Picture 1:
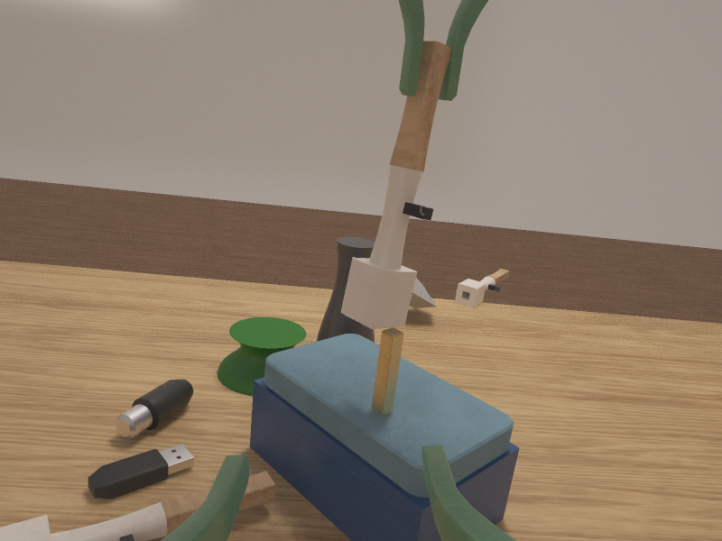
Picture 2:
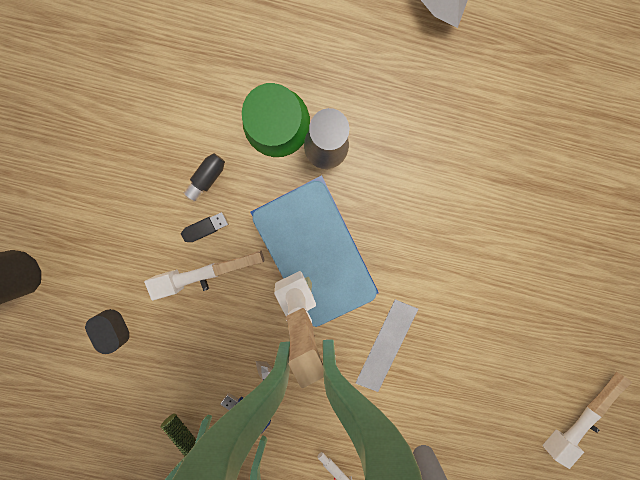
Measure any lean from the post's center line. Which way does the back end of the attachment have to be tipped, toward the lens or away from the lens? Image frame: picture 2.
Away from the lens
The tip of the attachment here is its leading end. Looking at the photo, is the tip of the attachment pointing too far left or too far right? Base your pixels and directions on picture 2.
It's pointing too far left.
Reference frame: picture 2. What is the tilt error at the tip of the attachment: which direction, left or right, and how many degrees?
Left, 6°
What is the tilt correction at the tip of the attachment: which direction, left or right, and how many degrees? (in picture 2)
Right, 6°
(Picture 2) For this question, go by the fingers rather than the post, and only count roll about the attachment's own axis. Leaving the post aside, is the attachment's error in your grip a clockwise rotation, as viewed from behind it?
No
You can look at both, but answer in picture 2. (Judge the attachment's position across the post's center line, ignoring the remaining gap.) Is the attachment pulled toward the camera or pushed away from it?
pulled
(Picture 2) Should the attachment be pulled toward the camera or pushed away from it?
pushed
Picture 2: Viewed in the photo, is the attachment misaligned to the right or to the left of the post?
Left
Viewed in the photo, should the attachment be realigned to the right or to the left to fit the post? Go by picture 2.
Right
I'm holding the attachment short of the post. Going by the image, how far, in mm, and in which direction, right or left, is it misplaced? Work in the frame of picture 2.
8 mm, left
